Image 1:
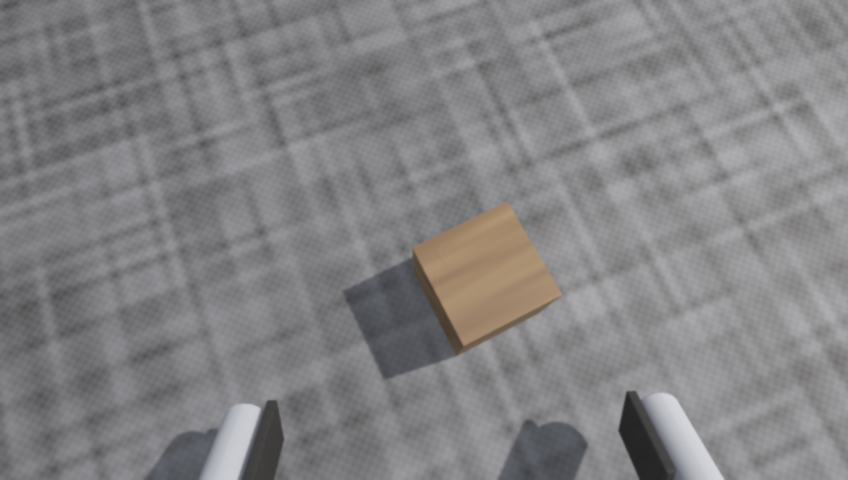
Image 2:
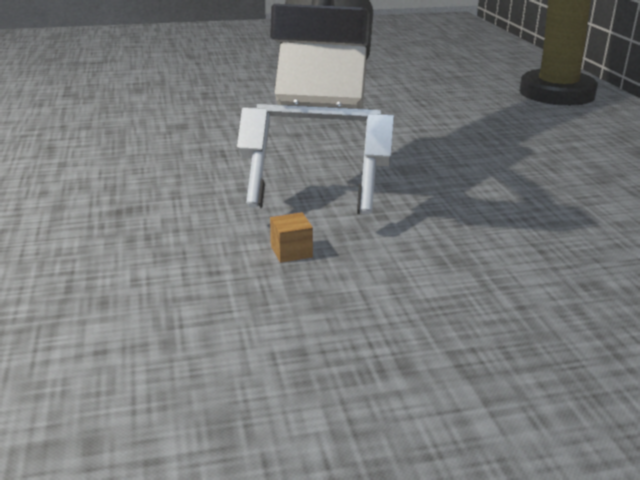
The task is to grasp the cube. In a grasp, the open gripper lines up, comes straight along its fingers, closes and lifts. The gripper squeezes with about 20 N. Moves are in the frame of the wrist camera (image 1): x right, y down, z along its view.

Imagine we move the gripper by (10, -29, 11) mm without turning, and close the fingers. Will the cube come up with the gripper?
Yes

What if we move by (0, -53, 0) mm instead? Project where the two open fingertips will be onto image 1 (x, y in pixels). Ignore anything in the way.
(281, 172) and (621, 165)

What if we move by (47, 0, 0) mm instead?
(496, 419) and (834, 410)
